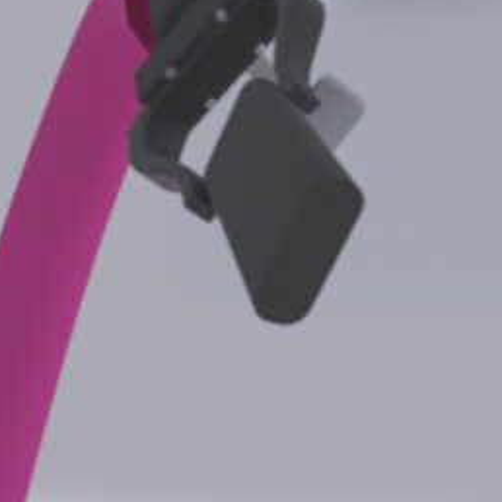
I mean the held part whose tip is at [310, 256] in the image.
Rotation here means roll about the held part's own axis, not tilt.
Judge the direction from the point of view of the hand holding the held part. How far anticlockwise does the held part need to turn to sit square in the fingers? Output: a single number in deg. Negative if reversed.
17
